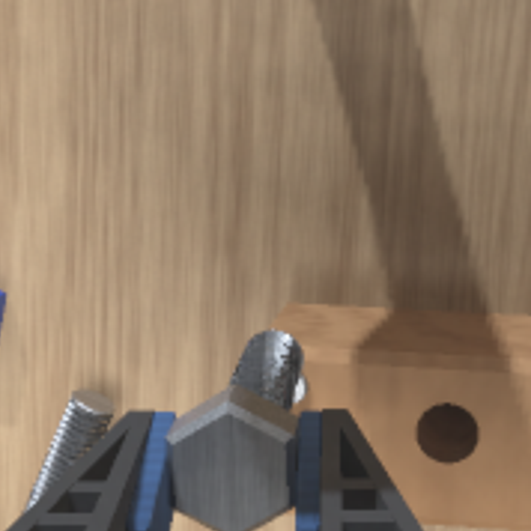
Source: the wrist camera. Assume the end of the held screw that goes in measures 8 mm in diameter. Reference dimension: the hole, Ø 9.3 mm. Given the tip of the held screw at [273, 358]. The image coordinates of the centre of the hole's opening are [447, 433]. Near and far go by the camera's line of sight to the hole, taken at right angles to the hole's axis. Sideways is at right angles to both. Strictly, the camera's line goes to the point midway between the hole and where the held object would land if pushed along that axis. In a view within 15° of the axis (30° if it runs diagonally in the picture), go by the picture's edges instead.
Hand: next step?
Tilt the held screw's tail end 4.4° left and 2.7° to the far side, pivoting on its tip. Shift the held screw 25.7 mm right and 8.7 mm to the far side. Then push it straight in.
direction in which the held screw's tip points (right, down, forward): [0.04, -0.21, 0.98]
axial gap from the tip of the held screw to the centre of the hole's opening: 22.7 mm
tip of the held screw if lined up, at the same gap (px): [437, 491]
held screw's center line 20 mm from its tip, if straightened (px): [241, 407]
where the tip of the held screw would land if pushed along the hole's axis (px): [302, 315]
